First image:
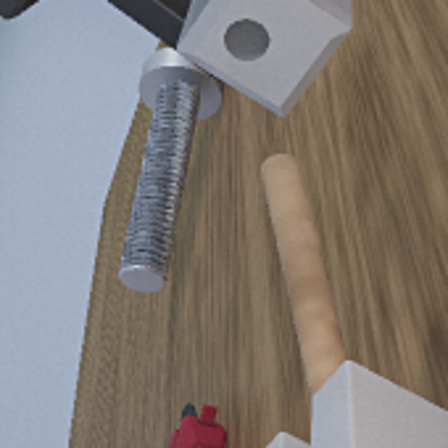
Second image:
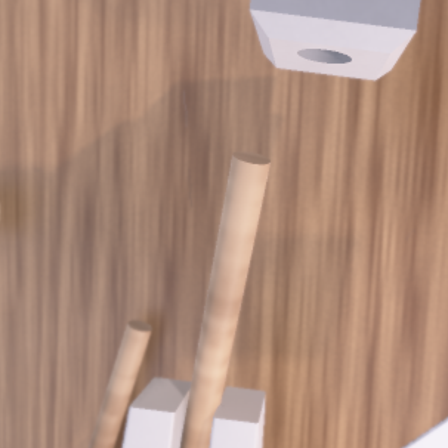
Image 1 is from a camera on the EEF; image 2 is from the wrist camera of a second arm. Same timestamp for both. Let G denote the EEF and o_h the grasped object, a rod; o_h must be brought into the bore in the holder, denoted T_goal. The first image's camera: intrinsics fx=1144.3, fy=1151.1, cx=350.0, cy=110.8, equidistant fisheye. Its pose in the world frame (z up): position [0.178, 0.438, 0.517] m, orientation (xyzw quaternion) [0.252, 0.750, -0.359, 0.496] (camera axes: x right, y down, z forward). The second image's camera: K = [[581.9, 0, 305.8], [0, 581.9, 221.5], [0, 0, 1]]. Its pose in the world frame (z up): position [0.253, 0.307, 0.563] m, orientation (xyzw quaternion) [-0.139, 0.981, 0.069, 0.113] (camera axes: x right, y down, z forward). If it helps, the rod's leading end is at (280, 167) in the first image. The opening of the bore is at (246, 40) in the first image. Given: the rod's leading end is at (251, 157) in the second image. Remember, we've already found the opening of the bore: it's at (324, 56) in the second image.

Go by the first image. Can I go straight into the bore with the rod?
No. Swing the rod's rear end 14.6° left and 13.9° closer to the camera, pivoting on its tip. Move the rod 7.5 mm left and 13.1 mm closer to the camera. Then slide it straight in.
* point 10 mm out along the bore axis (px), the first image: (241, 69)
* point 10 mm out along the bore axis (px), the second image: (314, 138)
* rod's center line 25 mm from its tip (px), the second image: (223, 305)
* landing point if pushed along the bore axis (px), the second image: (262, 69)
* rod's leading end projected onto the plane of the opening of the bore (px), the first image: (284, 125)
